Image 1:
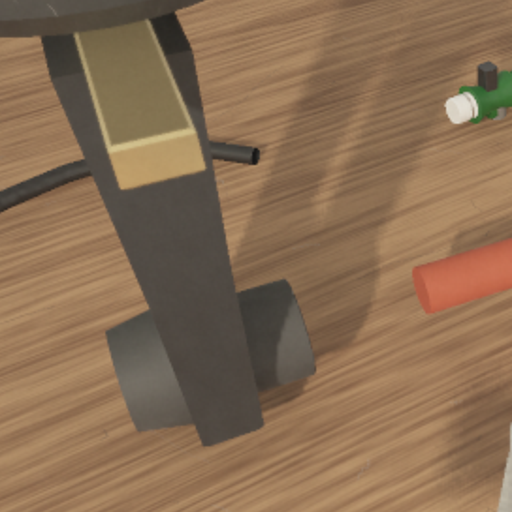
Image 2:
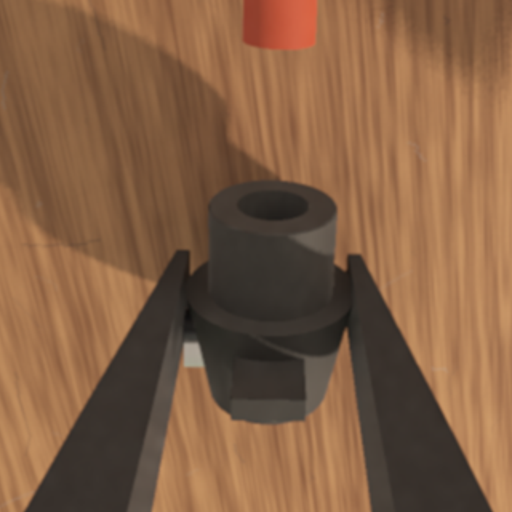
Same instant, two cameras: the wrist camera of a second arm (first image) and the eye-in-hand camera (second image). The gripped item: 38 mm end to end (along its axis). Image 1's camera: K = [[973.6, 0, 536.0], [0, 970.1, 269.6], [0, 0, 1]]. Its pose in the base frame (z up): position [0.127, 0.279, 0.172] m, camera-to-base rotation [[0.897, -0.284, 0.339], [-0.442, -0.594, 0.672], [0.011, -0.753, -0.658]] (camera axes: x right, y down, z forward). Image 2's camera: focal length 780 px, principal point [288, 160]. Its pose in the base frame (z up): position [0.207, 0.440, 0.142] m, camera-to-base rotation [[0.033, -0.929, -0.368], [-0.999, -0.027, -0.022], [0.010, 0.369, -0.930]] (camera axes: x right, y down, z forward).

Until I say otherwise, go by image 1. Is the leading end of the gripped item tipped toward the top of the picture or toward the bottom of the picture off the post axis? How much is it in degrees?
0°
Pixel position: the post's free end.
[421, 290]
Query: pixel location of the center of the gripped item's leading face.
[300, 326]
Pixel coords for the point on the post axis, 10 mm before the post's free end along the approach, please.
[380, 303]
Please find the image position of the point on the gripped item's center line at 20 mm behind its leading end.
[208, 354]
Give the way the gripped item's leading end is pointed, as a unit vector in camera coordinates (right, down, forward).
[0.90, -0.28, 0.34]
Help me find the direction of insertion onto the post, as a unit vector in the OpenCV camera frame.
[0.90, -0.28, 0.34]
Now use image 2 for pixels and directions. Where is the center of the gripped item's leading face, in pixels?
[273, 204]
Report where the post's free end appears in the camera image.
[278, 41]
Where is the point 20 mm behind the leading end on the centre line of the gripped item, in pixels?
[270, 304]
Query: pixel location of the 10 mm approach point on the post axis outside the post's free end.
[277, 101]
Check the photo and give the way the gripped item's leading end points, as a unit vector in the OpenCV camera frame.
[0.03, -0.93, -0.37]
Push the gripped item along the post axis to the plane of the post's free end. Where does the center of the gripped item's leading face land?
[277, 41]
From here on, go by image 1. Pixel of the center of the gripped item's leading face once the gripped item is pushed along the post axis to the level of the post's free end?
[421, 289]
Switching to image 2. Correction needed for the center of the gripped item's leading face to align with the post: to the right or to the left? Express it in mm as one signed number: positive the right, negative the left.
0.2
